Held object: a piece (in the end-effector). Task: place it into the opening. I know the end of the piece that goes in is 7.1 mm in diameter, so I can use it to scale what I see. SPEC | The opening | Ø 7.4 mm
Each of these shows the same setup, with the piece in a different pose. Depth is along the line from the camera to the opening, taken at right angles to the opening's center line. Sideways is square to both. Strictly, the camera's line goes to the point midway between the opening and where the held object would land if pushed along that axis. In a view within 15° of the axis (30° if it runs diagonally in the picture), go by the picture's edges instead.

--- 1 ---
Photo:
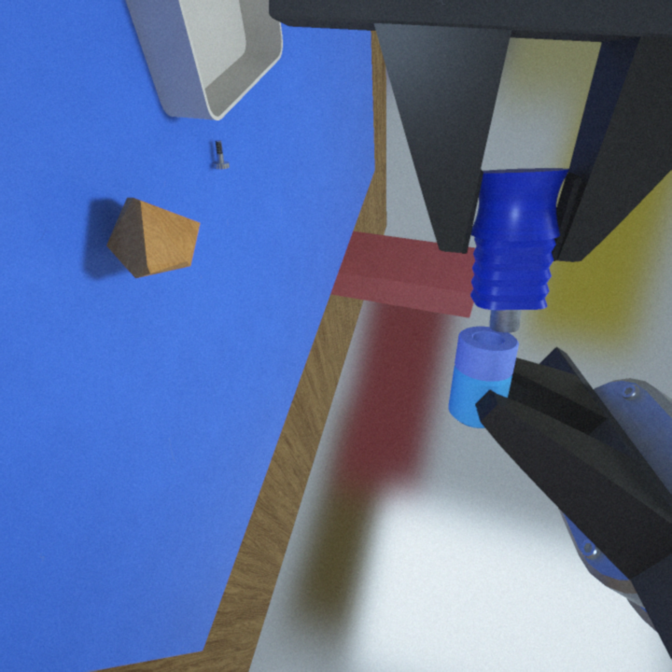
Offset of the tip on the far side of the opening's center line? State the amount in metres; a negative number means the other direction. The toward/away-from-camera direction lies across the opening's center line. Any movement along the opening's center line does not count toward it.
0.0022
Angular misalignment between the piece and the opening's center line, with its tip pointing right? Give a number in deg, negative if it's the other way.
5
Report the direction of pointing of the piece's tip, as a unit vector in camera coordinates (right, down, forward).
[0.04, 0.93, 0.37]

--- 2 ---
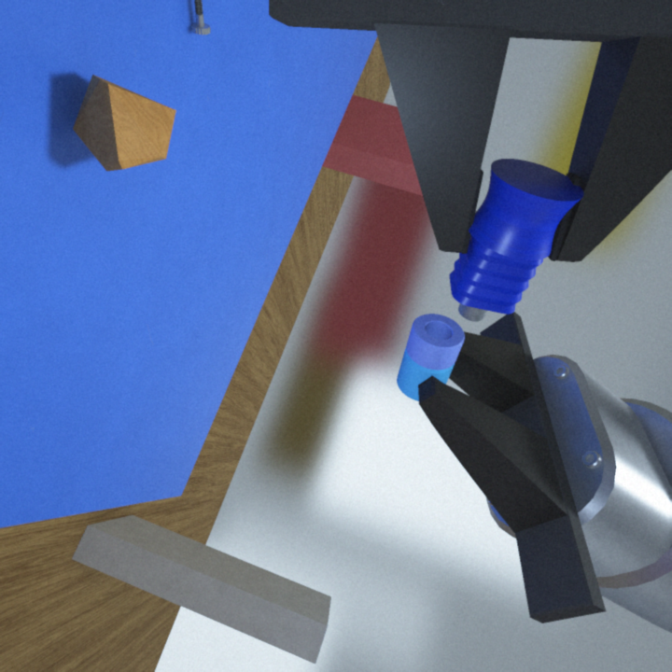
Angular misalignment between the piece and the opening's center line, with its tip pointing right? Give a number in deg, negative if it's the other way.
-4
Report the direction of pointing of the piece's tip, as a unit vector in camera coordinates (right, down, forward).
[-0.17, 0.72, 0.67]

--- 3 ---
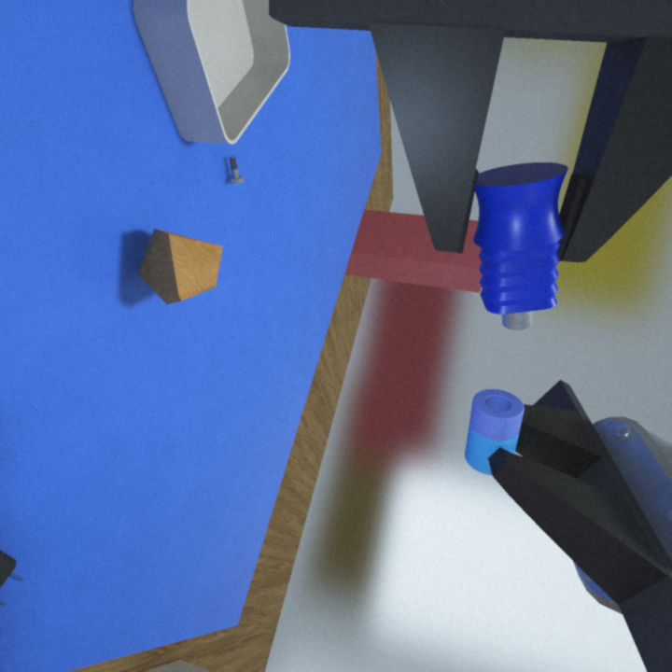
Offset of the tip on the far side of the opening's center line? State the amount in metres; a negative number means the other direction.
-0.0045
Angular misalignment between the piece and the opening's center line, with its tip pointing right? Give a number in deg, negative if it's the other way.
8
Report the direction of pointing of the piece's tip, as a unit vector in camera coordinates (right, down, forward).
[0.19, 0.86, 0.48]

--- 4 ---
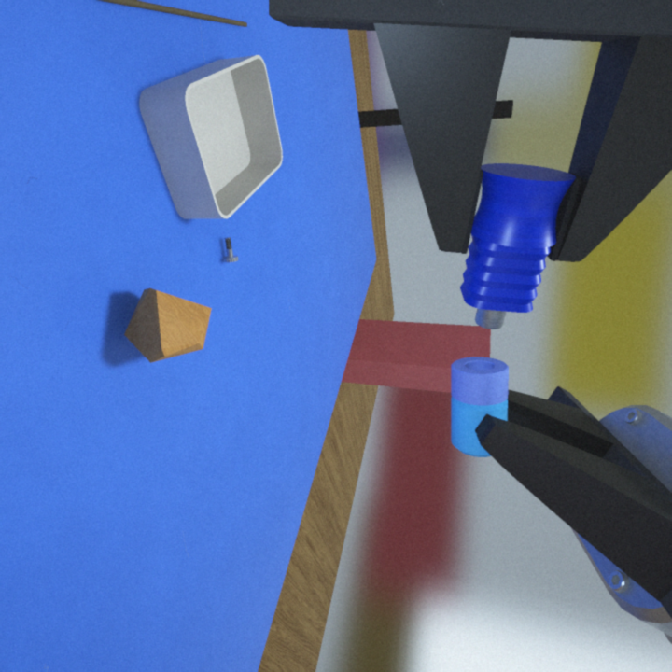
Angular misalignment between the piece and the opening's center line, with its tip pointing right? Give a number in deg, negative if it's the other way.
-11
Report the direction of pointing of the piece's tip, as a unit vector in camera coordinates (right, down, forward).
[-0.05, 0.86, 0.50]

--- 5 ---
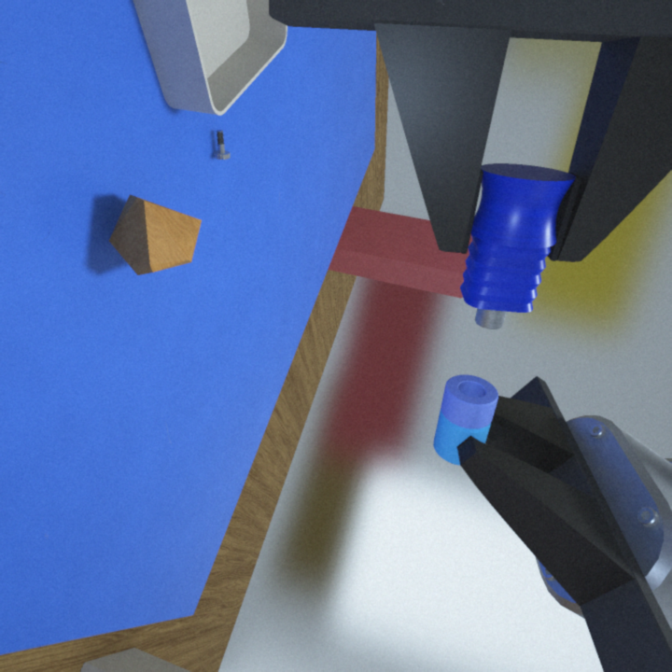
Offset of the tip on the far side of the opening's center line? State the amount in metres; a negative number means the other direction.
0.0000
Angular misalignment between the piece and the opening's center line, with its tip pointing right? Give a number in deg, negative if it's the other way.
0
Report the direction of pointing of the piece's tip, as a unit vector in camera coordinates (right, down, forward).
[-0.05, 0.86, 0.50]

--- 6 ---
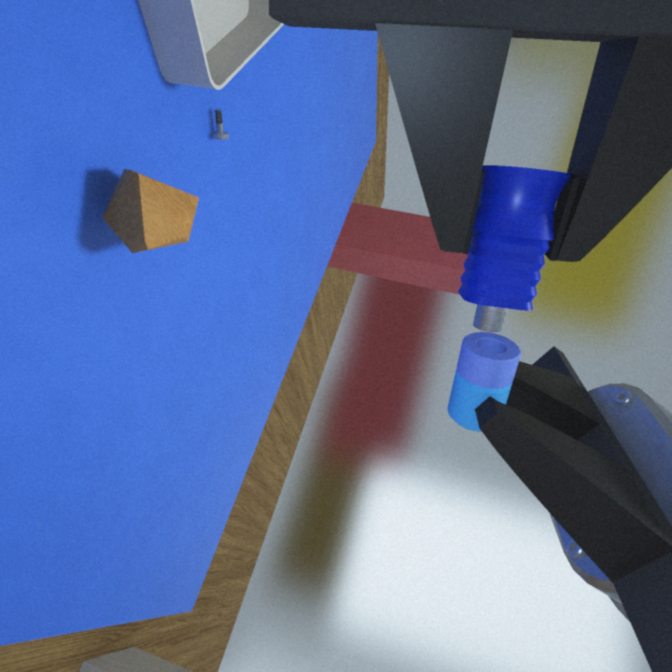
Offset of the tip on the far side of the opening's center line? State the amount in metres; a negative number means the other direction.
-0.0009
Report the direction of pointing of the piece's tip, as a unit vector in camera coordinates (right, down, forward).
[-0.11, 0.94, 0.33]
